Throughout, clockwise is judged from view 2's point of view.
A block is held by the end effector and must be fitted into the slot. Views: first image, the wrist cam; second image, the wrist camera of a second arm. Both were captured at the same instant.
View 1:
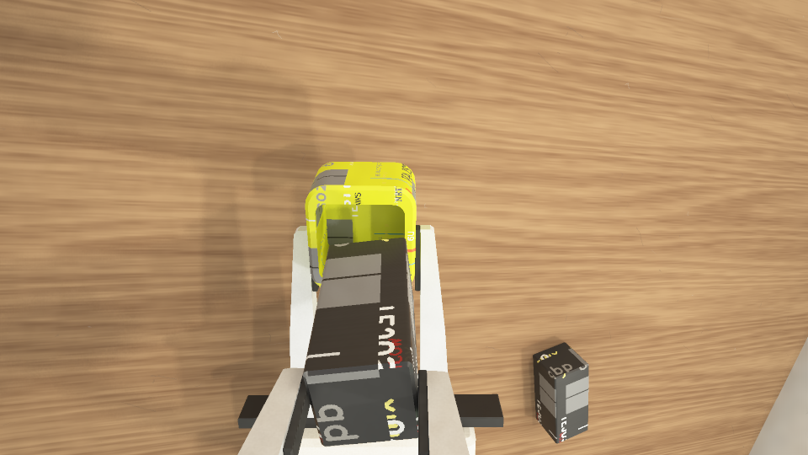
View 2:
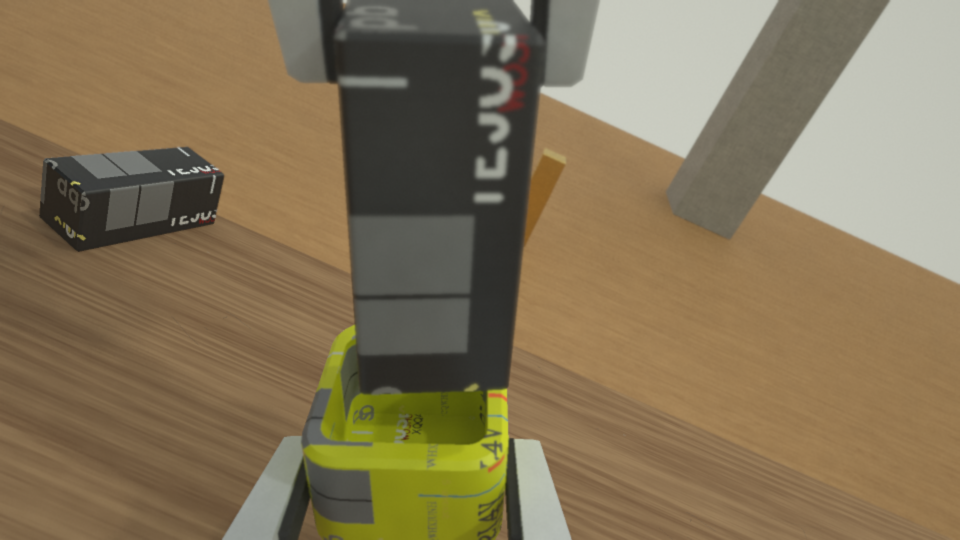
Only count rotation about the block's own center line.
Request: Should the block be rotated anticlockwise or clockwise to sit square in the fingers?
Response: clockwise
